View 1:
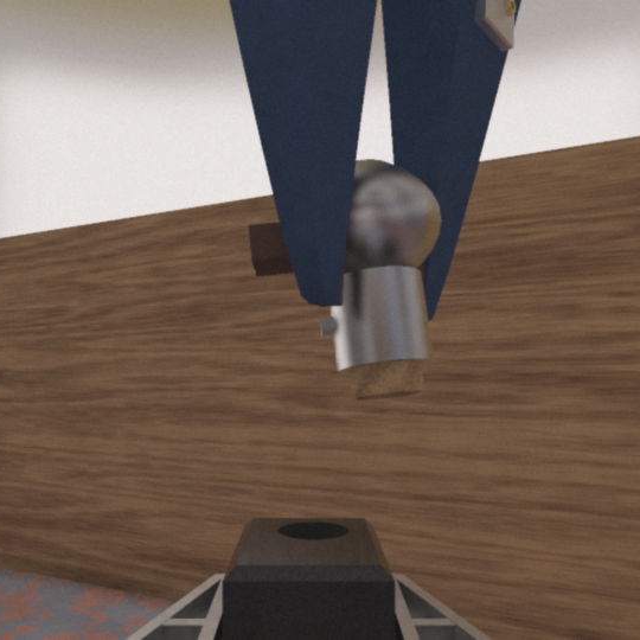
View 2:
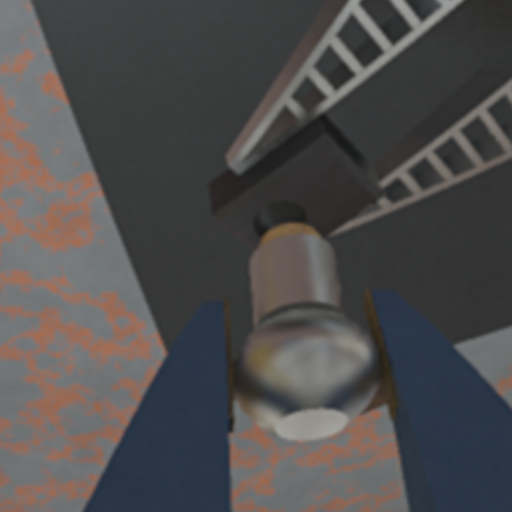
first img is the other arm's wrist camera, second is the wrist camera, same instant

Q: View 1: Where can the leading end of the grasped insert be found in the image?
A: (389, 395)
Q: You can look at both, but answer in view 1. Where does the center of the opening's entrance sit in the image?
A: (313, 530)
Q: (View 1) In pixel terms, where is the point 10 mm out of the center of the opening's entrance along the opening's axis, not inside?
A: (313, 479)
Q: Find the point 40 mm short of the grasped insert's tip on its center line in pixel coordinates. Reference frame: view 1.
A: (363, 198)
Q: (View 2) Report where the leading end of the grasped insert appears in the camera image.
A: (290, 242)
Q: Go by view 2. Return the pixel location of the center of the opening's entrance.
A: (280, 221)
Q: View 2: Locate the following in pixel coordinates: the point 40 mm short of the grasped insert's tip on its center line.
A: (308, 400)
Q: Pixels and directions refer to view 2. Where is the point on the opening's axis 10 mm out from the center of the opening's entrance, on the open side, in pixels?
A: (285, 246)
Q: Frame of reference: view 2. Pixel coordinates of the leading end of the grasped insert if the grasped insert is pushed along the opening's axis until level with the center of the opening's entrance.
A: (273, 171)
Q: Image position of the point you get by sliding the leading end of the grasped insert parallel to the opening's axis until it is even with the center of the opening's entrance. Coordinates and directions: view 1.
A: (390, 541)
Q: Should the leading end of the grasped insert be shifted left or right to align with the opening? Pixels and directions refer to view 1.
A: Left
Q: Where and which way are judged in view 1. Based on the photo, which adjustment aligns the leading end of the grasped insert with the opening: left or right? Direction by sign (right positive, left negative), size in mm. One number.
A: -14.8
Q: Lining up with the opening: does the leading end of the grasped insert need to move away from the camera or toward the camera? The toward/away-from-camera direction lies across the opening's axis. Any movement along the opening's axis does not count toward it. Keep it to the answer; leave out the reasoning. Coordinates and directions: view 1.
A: Away
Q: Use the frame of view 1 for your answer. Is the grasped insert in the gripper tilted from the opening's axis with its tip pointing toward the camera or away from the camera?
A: Toward
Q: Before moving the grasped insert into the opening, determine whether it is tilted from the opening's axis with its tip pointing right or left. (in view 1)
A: Right
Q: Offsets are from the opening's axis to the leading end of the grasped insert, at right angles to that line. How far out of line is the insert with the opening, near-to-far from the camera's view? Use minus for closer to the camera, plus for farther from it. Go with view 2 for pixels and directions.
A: -16.6 mm
